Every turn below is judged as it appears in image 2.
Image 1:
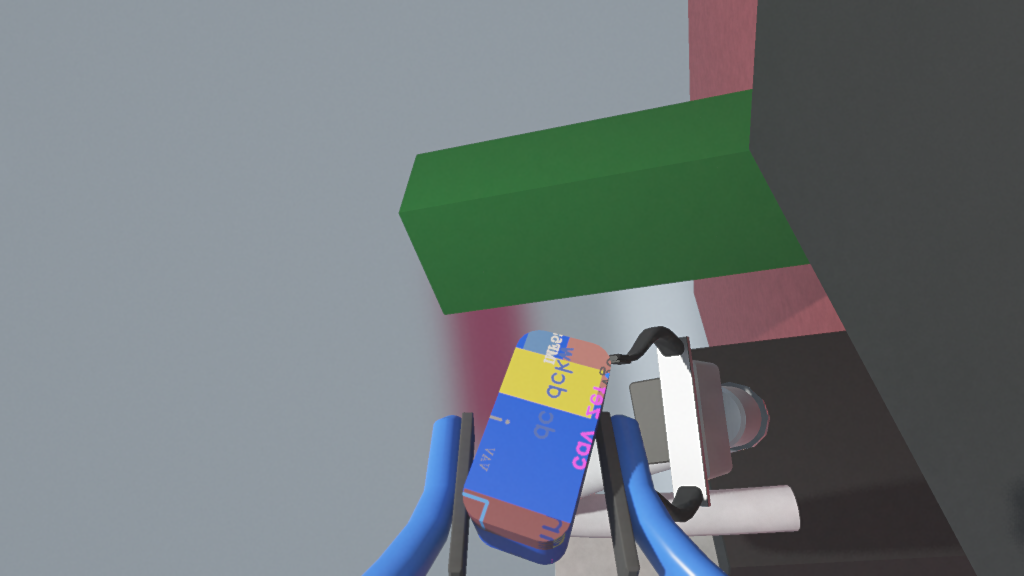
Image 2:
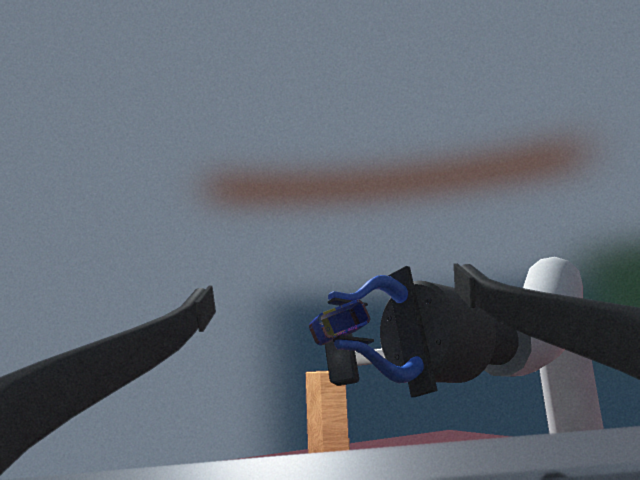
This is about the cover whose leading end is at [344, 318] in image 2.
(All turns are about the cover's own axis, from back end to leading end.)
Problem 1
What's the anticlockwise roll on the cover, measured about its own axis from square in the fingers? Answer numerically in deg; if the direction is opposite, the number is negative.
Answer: 18.7
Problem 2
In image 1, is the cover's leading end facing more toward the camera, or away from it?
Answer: away
